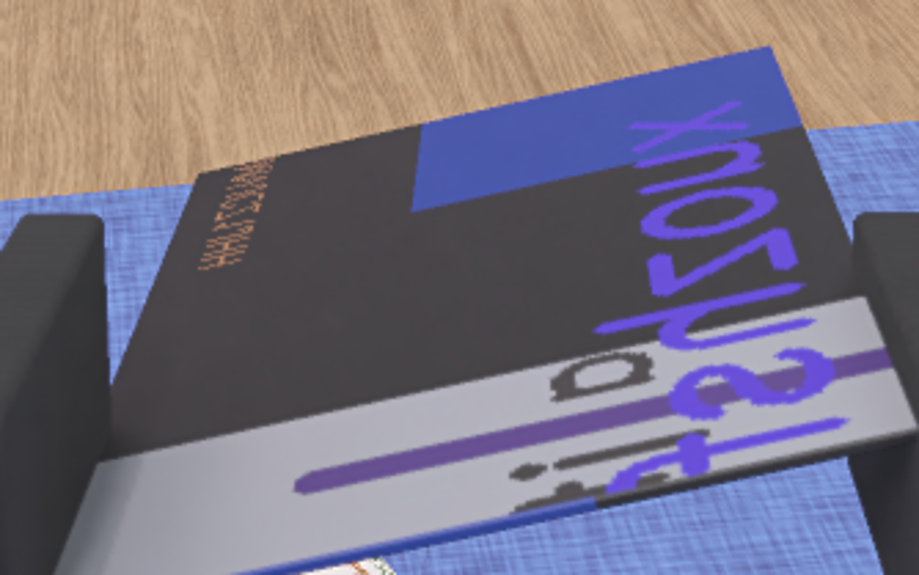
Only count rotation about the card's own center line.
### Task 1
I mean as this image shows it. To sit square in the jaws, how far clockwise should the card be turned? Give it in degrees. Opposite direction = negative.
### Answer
13
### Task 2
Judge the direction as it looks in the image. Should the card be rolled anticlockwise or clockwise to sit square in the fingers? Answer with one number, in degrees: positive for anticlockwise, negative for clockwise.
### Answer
-13
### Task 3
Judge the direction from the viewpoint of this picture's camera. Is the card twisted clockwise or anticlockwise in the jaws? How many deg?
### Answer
Anticlockwise, 13°
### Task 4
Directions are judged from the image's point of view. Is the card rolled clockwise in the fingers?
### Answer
No
